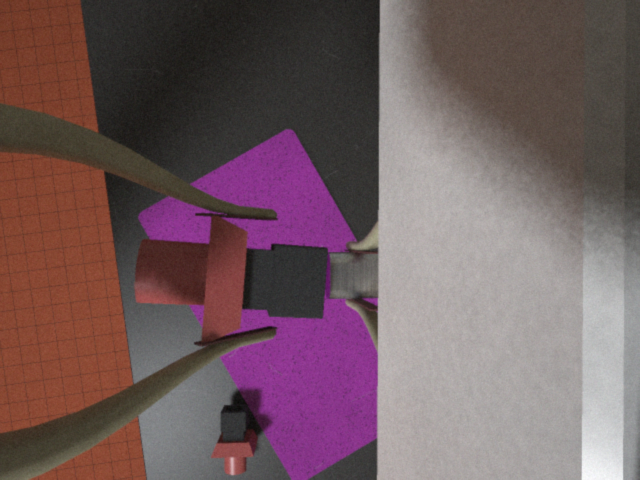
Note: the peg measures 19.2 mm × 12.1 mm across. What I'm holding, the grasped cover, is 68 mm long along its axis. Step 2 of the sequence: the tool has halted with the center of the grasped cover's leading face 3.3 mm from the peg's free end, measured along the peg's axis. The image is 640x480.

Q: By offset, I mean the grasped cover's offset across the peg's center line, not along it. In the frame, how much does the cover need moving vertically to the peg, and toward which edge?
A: 2 mm, toward the top edge

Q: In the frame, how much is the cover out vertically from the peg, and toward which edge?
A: 2 mm, toward the bottom edge

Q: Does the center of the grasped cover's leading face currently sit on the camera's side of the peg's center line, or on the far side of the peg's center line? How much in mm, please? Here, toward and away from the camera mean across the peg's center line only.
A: Unclear from this view: somewhere between 5 mm to the camera's side and 5 mm to the far side. A closer look or another angle would help.

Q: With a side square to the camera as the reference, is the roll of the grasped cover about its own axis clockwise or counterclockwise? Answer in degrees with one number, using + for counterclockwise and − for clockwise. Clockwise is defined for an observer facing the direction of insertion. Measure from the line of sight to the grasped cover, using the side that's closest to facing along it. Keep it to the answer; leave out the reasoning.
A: -5

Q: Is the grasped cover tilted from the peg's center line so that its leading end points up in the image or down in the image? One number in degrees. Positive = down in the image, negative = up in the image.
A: 4

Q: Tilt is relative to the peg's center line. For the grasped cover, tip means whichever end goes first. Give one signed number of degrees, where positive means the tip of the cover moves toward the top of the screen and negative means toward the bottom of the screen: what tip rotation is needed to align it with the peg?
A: 4

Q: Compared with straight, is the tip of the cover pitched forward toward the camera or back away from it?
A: The tip is pitched back away from the camera.

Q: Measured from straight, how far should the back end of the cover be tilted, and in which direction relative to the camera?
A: 2°, away from the camera
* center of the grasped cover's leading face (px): (320, 280)
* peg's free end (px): (327, 275)
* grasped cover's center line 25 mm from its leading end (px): (258, 277)
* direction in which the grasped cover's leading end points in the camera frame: [0.98, 0.08, 0.19]
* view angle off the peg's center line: 79°
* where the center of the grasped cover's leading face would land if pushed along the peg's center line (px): (328, 280)
